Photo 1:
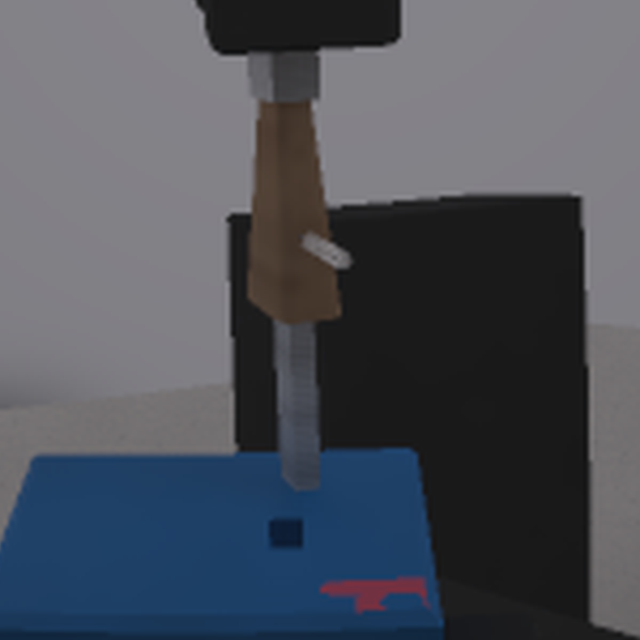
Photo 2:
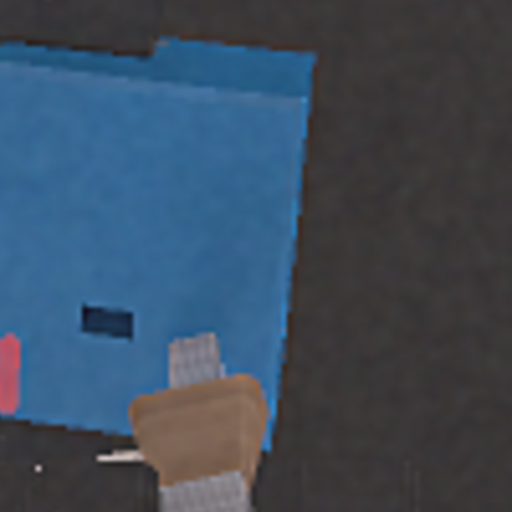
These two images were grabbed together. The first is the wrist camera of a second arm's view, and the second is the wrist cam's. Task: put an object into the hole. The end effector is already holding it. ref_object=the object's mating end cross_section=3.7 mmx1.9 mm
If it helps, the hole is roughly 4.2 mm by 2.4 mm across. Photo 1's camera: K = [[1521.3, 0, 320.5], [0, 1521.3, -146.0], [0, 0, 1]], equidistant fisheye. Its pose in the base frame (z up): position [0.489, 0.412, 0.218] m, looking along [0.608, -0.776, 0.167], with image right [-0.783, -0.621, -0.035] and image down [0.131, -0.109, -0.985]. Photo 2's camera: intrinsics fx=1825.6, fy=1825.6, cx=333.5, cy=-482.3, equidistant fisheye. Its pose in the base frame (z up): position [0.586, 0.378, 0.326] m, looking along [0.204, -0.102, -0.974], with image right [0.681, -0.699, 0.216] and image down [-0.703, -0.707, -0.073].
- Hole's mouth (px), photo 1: (285, 533)
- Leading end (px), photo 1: (301, 482)
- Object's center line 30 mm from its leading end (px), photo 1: (283, 83)
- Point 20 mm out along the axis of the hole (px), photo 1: (273, 270)
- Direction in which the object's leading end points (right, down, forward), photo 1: [0.04, 1.00, -0.04]
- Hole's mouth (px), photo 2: (107, 322)
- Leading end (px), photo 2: (194, 347)
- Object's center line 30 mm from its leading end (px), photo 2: (204, 509)
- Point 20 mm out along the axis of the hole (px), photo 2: (64, 416)
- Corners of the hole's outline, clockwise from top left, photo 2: (82, 305), (134, 312), (132, 339), (79, 332)
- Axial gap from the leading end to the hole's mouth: 0 mm
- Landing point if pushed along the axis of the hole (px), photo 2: (195, 346)
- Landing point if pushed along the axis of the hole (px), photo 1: (301, 486)
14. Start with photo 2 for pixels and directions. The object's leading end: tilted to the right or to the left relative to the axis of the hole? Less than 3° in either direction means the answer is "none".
Left
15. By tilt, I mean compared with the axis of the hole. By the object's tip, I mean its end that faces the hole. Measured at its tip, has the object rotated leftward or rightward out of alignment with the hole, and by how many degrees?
Leftward, 6°
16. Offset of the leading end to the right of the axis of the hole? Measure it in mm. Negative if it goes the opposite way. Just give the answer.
+7
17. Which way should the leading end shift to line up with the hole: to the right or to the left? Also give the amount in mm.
Left, 7 mm
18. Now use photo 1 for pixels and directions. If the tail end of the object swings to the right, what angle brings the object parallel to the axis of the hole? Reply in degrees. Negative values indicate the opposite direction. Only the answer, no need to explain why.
0
